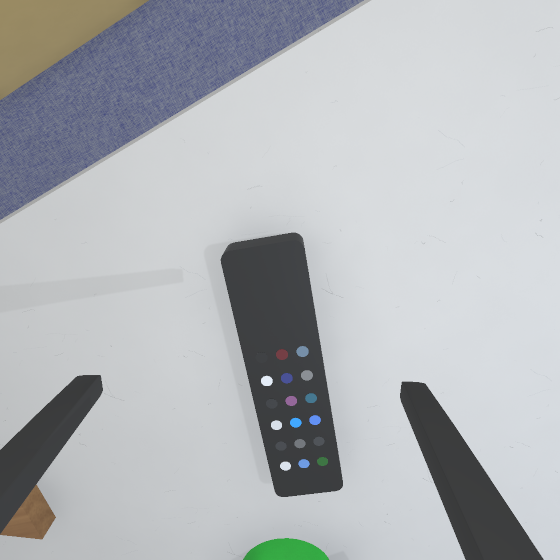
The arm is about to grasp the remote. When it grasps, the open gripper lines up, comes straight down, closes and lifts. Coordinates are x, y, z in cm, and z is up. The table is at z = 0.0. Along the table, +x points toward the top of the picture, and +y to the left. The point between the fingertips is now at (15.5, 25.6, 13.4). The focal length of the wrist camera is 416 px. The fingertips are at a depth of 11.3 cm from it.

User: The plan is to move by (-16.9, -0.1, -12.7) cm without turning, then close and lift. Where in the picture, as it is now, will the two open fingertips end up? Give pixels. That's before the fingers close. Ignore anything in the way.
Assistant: (215, 488) and (332, 492)

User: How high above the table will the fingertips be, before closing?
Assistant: 0.7 cm

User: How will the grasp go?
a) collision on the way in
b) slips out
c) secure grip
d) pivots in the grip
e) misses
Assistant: e

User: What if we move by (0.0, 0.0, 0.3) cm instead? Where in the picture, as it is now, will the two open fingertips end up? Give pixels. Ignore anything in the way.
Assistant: (96, 389) and (403, 396)

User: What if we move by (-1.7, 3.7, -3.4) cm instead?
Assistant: (48, 370) and (269, 374)
